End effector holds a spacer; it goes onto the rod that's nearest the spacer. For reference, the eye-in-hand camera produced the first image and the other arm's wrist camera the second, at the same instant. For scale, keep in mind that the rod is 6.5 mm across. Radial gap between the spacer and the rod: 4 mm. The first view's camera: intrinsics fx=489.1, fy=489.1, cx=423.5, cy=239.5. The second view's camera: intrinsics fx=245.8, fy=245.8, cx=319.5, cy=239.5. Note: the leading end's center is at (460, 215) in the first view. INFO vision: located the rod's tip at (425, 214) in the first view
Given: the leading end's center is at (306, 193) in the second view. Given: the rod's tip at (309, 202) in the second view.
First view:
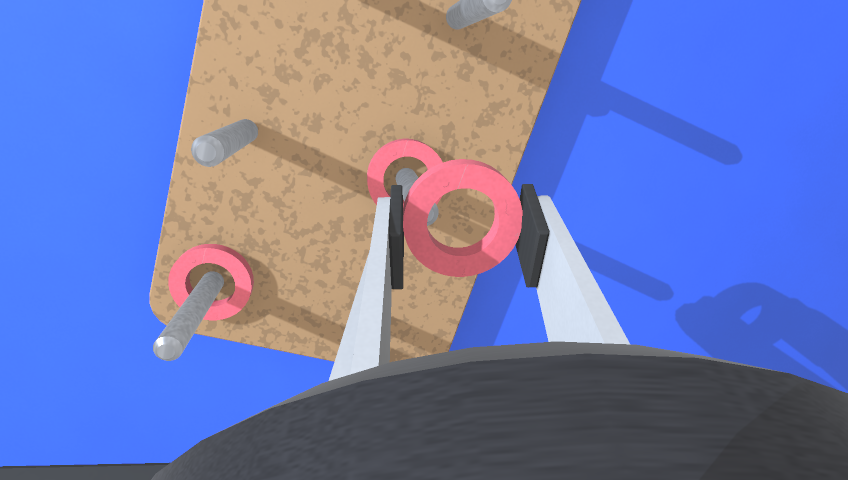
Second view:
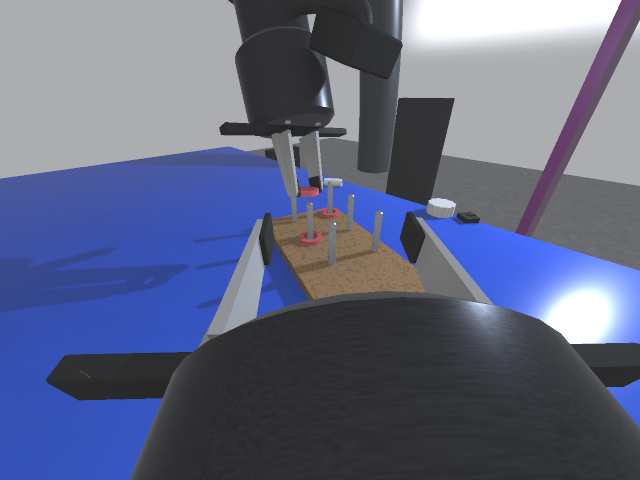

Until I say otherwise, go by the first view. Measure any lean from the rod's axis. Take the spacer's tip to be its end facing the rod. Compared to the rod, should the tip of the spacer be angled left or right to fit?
Left.
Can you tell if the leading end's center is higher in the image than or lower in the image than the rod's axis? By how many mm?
Higher, 2.5 mm
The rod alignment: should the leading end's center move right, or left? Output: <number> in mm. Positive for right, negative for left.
-5.7
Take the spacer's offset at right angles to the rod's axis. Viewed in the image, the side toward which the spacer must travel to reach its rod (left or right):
Left
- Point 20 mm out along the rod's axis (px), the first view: (440, 242)
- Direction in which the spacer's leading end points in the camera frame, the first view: [-0.07, -0.39, 0.92]
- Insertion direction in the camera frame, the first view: [-0.14, -0.32, 0.94]
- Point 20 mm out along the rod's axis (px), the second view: (308, 182)
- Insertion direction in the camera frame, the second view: [0.01, 0.86, 0.51]
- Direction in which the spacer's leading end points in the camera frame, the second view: [0.01, 0.91, 0.42]
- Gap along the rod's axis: 11.0 mm
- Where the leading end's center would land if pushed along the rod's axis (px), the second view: (306, 204)
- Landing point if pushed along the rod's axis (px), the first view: (450, 202)
